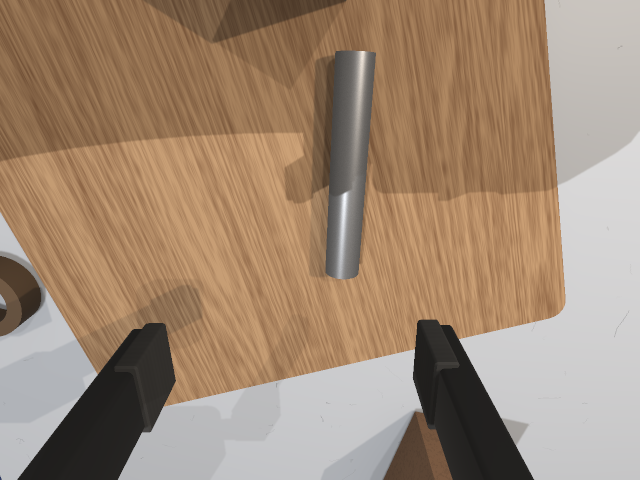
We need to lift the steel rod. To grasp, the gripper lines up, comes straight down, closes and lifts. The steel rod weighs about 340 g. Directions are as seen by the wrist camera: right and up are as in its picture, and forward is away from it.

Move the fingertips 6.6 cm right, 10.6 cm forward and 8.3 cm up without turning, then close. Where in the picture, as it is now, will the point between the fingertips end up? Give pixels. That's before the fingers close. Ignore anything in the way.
(422, 153)

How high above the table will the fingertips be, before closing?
0.8 cm

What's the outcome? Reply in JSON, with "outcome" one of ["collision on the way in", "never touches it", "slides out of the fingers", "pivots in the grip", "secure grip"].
{"outcome": "collision on the way in"}

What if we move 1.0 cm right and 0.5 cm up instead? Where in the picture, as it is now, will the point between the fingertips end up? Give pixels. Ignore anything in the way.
(324, 335)

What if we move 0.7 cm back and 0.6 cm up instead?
(291, 335)

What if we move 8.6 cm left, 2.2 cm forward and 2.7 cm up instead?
(59, 258)

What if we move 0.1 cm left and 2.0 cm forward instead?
(292, 336)

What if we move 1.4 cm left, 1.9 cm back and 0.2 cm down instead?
(232, 381)

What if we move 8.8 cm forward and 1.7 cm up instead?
(304, 273)

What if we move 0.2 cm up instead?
(292, 345)
